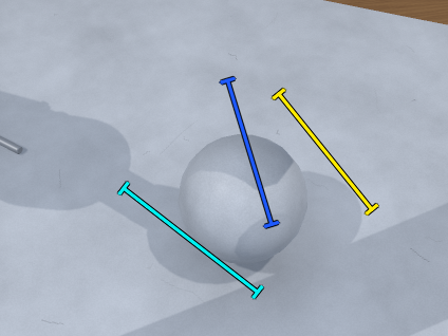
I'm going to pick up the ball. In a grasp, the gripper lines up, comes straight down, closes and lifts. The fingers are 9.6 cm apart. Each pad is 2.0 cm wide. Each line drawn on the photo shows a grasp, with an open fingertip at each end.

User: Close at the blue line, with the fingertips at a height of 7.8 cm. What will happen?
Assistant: The fingers miss it, and close on air.
